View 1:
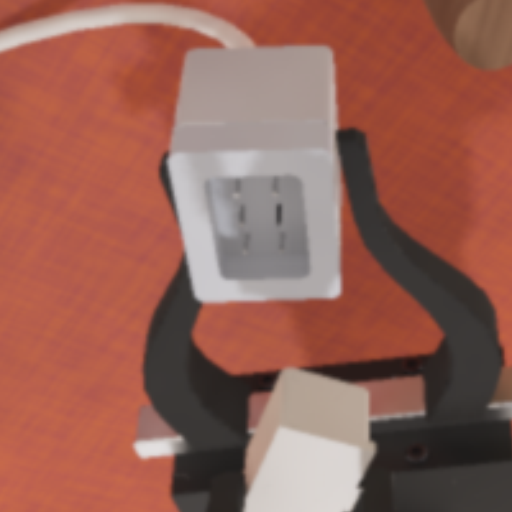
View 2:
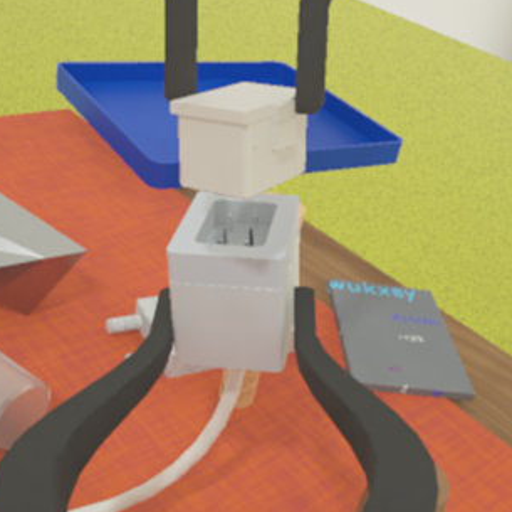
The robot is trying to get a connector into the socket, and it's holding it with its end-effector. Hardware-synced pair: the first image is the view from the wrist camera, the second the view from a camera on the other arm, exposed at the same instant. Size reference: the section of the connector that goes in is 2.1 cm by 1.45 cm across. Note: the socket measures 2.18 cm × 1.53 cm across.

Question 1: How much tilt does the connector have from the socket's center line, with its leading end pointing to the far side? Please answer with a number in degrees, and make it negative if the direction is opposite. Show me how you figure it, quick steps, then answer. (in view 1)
Leading end at [306, 421]
10 mm back along its center line: [304, 465]
If it were straight, that would be at [305, 470]
The difference has a component of 4.5 px to the near side
At about 3.88 px/mm, that's 4.5 / 3.88 = 1.2 mm
Its tail end leans asin(1.2 / 10) = 7° that way, so its leading end points to the far side
So: 7
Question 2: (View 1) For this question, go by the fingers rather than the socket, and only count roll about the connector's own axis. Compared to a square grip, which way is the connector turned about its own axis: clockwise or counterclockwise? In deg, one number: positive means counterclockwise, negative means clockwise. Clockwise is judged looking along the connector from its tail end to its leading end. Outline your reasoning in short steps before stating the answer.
Across its leading end, its midline runs from [264, 410] to [348, 432]
Square in the fingers, that would run from [262, 423] to [350, 420]
So it's rolled about 23° clockwise
So: -23
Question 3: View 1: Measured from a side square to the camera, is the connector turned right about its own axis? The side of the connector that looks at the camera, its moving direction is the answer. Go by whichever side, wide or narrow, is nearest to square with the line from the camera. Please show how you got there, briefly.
Across its leading end, its midline runs from [264, 410] to [348, 432]
Square to the camera, that would run from [262, 419] to [350, 423]
So it's rolled about 17° right
So: yes
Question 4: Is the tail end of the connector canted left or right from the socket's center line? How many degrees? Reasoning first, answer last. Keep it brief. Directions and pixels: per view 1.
Leading end at [306, 421]
10 mm back along its center line: [304, 465]
If it were straight, that would be at [305, 470]
The difference has a component of 1.3 px left
At about 6.37 px/mm, that's 1.3 / 6.37 = 0.2 mm
Its tail end leans asin(0.2 / 10) = 1° that way, so its leading end points right
So: left, 1°
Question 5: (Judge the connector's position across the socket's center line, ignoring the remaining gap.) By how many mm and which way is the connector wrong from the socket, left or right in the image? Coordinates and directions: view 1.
9.1 mm right
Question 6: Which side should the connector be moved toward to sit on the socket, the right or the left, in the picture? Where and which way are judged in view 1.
left
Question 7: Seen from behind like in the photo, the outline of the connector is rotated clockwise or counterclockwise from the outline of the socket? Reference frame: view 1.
clockwise
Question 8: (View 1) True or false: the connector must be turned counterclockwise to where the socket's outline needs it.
True
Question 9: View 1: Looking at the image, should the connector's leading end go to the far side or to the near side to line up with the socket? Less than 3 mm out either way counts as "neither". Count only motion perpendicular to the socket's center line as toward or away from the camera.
near side
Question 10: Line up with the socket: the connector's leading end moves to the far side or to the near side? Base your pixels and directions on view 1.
near side
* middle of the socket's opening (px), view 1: [259, 230]
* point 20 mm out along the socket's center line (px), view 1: [252, 317]
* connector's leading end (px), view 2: [245, 178]
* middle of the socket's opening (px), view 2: [237, 221]
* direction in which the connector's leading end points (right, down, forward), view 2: [-0.02, 0.93, 0.36]
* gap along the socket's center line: 21.0 mm
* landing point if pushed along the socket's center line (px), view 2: [247, 277]
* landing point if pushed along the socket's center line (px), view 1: [309, 330]
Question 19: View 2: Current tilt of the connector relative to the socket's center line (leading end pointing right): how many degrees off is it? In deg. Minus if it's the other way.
-1
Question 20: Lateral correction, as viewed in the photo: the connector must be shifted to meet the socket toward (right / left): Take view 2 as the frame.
Left
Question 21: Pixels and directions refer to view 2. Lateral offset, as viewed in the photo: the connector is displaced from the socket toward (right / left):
Right
